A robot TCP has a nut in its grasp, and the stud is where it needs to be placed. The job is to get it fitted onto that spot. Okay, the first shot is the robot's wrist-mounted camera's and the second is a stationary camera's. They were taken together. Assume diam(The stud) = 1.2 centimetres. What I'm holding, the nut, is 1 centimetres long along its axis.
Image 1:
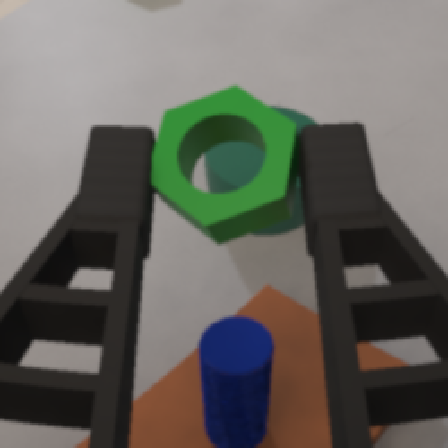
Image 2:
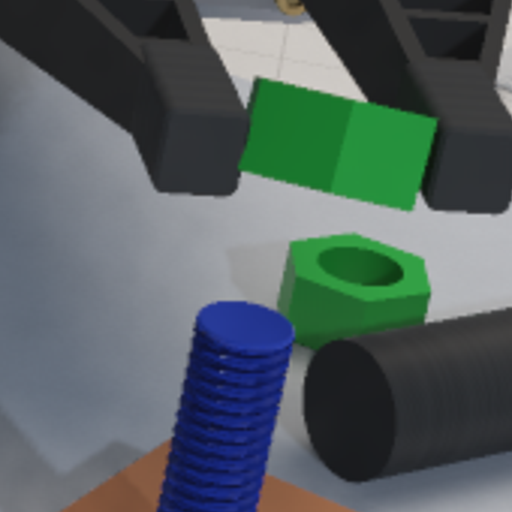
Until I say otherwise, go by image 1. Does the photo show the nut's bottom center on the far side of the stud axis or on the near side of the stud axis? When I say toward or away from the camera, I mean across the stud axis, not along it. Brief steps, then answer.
Image 1: bottom at [233, 177], stud at [236, 343]
Image 2: bottom at [320, 189], stud at [246, 322]
Let g be the gap along the axis, d the offset away from image 1's camera, and s the offset to the right in image 1
s ≈ -0.5 mm
In image 1 it looks 25.7 mm out along the axis: 0.49 g + 0.87 d = 25.7
In image 2 it looks 15.6 mm out along the axis: 0.9 g - 0.42 d - 0.12 s = 15.6
Solving: g = 24.6 mm, d = 15.7 mm
Final answer: far side

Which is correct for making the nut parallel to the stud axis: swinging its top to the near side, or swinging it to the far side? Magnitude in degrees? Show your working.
Bottom at [233, 177]
10 mm back along its center line: [221, 153]
If it were straight, that would be at [233, 132]
The difference has a component of 17.2 px to the near side
At about 4.92 px/mm, that's 17.2 / 4.92 = 3.5 mm
Its top leans asin(3.5 / 10) = 20° that way, so its bottom points to the far side
Final answer: far side, 20°

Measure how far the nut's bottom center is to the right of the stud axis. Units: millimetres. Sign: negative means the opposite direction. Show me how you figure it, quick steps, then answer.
Bottom at [233, 177], stud at [236, 343]
Gap along the axis ≈ 24.6 mm
Pushed straight on, it lands at [233, 268]
Its miss has a component of 3.2 px left
Scale that way ≈ 6.21 px/mm
Offset = 3.2 / 6.21 = 0.5 mm
Final answer: -0.5

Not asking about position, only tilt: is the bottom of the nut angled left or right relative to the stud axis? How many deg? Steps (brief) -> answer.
Bottom at [233, 177]
10 mm back along its center line: [221, 153]
If it were straight, that would be at [233, 132]
The difference has a component of 11.2 px left
At about 7.19 px/mm, that's 11.2 / 7.19 = 1.6 mm
Its top leans asin(1.6 / 10) = 9° that way, so its bottom points right
Final answer: right, 9°
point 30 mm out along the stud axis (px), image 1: [236, 237]
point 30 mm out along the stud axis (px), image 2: [296, 83]
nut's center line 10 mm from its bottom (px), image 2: [344, 99]
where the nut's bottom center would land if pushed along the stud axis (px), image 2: [277, 388]

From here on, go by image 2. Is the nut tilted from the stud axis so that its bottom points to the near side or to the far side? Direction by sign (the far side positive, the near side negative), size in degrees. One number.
-22
